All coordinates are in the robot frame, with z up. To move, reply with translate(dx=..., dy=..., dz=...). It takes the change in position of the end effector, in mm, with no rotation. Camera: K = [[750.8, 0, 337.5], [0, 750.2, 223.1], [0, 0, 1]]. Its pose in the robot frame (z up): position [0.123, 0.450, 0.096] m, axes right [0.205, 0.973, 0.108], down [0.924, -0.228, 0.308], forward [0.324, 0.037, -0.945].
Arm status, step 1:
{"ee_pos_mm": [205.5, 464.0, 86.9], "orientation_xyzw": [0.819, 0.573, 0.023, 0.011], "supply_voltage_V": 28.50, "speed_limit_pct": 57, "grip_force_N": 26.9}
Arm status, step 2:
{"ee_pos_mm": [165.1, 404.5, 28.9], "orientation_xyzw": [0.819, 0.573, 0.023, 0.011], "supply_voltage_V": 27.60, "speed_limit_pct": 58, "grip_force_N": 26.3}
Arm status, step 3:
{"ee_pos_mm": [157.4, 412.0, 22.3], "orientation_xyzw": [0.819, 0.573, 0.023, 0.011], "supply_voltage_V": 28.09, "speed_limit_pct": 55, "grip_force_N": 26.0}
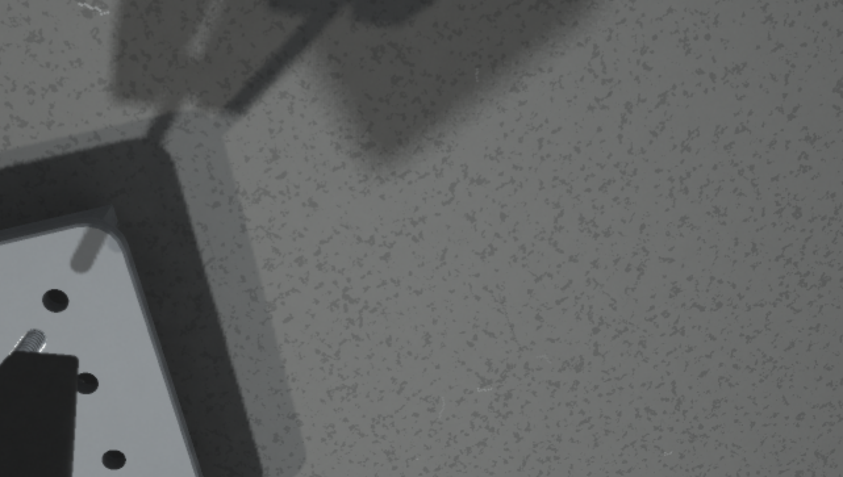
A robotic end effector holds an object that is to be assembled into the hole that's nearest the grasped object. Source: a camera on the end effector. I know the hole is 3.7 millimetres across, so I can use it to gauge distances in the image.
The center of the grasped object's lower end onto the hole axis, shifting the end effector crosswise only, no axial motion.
translate(dx=-0.8, dy=0.3, dz=0.0)
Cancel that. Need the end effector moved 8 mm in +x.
translate(dx=8.0, dy=0.0, dz=0.0)
